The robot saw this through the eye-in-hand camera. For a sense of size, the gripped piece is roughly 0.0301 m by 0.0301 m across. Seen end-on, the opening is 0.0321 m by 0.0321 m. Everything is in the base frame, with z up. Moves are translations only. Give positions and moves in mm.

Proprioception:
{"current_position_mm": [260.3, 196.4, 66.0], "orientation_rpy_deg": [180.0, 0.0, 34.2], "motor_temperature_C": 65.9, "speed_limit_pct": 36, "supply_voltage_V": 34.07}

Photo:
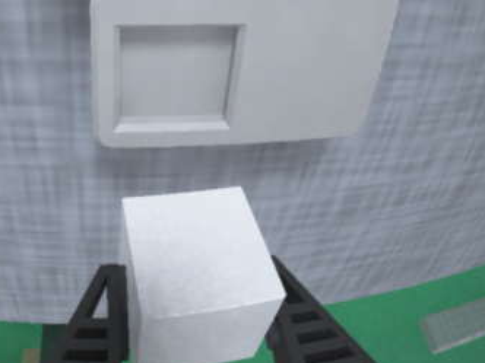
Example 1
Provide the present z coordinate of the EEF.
66.0
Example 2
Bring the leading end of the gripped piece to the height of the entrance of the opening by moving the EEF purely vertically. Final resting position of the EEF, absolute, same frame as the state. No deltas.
[260.3, 196.4, 36.5]
